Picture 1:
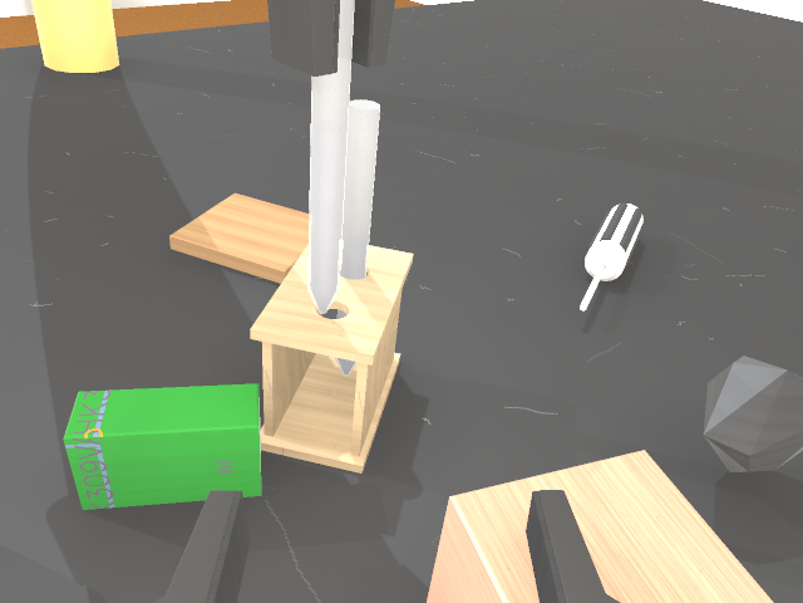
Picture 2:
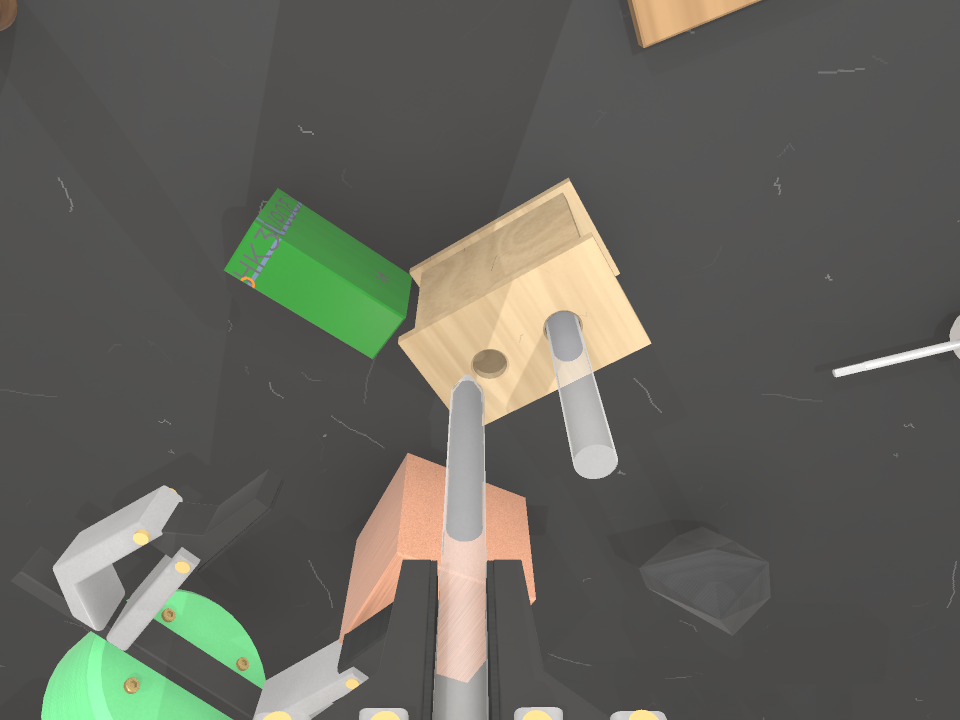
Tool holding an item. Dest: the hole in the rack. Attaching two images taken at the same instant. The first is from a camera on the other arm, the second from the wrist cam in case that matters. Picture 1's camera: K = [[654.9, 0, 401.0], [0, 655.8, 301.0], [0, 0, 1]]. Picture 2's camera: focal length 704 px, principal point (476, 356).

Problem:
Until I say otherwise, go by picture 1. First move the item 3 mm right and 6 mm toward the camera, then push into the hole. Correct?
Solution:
No. That move goes the wrong way. Shift the item 3 mm right and 6 mm away from the camera. Then guide it straight in.
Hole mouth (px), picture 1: (333, 308)
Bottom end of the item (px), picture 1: (322, 311)
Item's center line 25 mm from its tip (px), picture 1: (325, 237)
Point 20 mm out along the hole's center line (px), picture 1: (336, 251)
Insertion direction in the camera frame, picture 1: [-0.10, 0.82, 0.57]
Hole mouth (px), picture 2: (490, 365)
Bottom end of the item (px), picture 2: (467, 377)
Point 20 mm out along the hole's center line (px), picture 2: (492, 407)
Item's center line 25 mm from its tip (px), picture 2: (466, 434)
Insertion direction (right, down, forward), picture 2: [-0.01, -0.52, 0.85]
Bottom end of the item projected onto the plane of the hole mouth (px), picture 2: (467, 372)
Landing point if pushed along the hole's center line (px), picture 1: (322, 319)
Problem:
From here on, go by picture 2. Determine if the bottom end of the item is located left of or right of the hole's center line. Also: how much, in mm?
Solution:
6 mm left
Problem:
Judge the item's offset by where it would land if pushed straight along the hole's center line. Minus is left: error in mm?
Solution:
-6 mm
